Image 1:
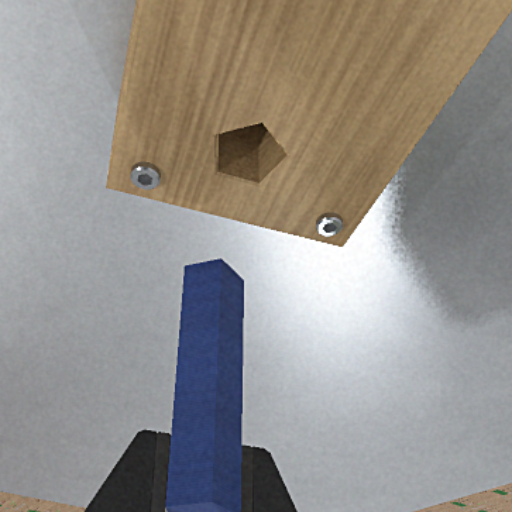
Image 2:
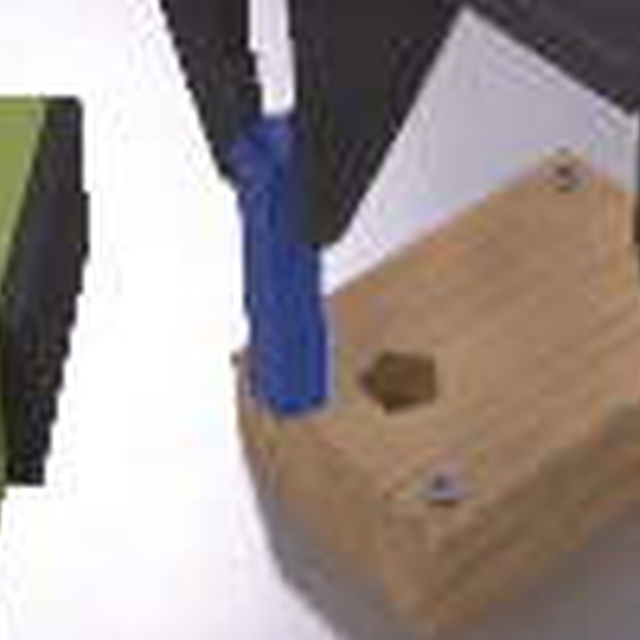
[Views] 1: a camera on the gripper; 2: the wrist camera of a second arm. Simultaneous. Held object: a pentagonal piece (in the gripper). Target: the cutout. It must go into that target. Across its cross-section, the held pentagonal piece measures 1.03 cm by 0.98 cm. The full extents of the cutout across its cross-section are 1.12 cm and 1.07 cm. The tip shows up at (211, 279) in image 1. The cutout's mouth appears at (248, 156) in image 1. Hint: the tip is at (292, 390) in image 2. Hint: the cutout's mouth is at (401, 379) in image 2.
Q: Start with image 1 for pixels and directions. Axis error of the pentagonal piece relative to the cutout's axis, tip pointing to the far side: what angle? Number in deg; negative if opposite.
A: 3
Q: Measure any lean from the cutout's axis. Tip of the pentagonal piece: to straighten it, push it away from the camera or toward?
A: Toward
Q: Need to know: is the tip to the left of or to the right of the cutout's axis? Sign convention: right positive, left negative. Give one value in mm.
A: -5.6
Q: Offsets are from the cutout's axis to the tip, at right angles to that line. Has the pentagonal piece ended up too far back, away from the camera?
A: Yes
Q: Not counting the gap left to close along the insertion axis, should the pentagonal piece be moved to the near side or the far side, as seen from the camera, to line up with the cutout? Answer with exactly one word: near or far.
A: near
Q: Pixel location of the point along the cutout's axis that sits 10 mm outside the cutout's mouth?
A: (248, 204)
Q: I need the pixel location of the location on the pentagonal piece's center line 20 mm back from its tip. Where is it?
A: (207, 380)
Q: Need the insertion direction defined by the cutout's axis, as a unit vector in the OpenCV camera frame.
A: [-0.01, -0.89, 0.45]
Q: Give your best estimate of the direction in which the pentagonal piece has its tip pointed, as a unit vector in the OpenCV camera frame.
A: [0.00, -0.87, 0.49]
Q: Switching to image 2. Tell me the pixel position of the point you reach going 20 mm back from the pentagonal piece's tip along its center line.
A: (286, 273)
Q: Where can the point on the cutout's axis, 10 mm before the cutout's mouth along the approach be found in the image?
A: (399, 327)
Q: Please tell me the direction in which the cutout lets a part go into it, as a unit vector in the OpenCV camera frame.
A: [0.02, 0.81, 0.59]
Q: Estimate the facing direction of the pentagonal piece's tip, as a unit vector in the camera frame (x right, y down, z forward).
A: [0.01, 0.84, 0.55]
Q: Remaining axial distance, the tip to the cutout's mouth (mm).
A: 10.4 mm
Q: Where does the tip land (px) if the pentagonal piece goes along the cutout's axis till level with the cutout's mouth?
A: (296, 445)
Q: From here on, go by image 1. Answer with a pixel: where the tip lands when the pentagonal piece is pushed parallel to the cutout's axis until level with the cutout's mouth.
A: (213, 232)
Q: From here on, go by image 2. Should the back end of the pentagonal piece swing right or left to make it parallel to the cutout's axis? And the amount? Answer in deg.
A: 1° left
